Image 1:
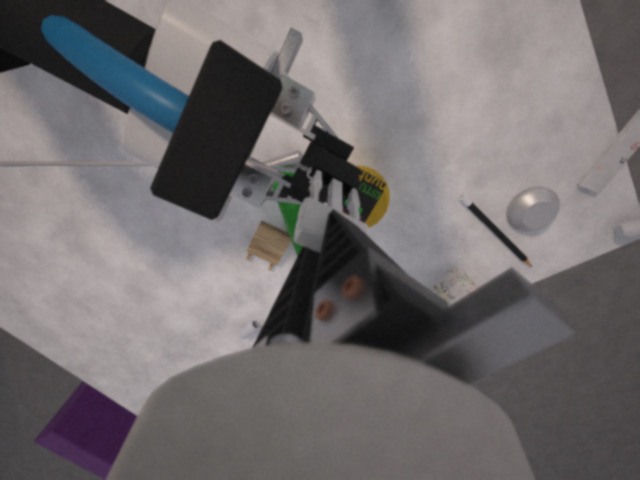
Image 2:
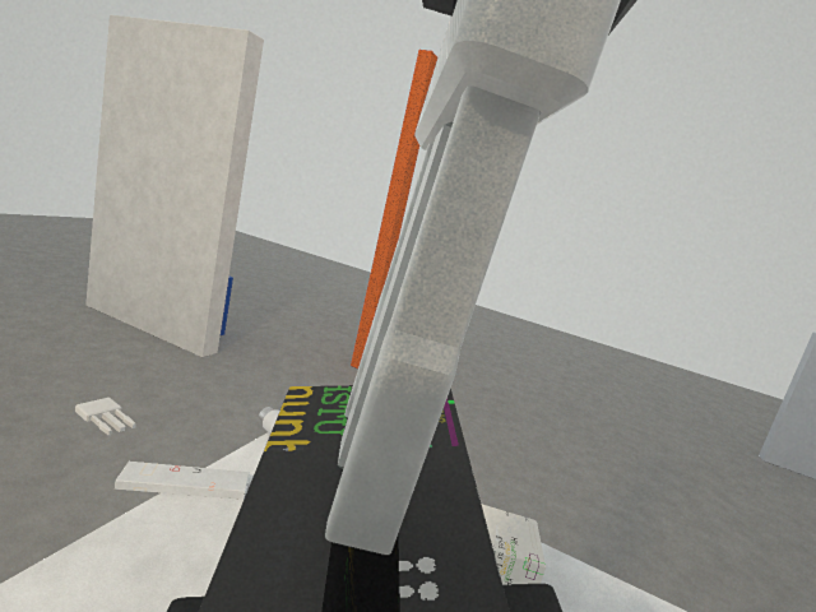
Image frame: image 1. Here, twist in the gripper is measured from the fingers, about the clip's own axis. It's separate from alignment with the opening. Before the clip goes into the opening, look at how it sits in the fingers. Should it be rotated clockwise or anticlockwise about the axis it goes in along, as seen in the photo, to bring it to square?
It should be rotated clockwise.
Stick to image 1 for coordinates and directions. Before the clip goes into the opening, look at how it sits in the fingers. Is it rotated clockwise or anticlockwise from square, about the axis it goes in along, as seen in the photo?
It's rotated anticlockwise from square.
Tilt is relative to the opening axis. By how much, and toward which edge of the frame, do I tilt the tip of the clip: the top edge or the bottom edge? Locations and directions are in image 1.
20° toward the bottom edge
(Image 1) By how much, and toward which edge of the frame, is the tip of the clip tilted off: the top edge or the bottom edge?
20° toward the top edge
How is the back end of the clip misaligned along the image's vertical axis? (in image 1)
Tilted down
